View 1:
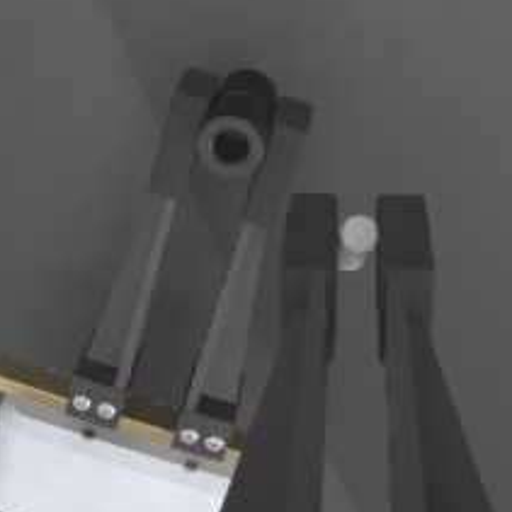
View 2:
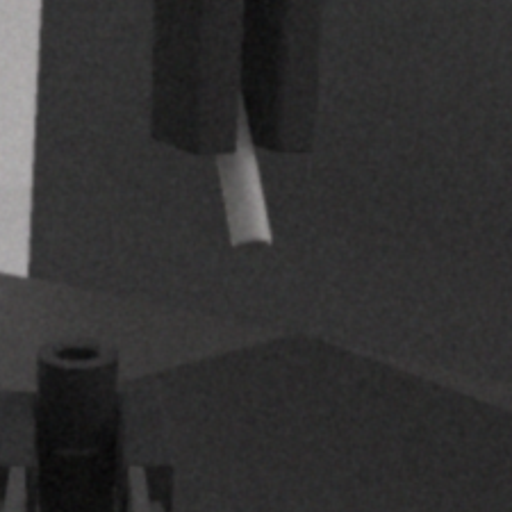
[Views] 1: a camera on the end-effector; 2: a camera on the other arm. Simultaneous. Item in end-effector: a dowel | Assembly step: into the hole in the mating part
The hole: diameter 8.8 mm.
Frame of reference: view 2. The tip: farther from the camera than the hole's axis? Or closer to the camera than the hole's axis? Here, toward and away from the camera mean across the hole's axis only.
Closer
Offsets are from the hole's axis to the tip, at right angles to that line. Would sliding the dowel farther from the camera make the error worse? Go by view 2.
No
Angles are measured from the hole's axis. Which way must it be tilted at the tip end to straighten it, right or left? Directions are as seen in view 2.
left
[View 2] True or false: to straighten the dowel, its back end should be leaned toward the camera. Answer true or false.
true
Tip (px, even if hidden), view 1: [348, 255]
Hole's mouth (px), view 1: [229, 148]
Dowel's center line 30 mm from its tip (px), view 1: [357, 239]
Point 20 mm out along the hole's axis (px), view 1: [218, 180]
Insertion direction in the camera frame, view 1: [0.00, -0.38, 0.92]
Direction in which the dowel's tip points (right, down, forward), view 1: [-0.07, 0.20, 0.98]
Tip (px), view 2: [252, 246]
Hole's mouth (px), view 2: [77, 351]
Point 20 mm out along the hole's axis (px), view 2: [77, 255]
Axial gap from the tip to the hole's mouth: 23.7 mm
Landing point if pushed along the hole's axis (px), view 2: [244, 363]
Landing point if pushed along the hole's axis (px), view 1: [349, 210]
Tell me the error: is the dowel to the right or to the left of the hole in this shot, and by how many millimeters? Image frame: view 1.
To the right, 31.8 millimeters
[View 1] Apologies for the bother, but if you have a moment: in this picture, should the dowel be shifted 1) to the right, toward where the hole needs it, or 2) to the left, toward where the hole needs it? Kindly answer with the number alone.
2
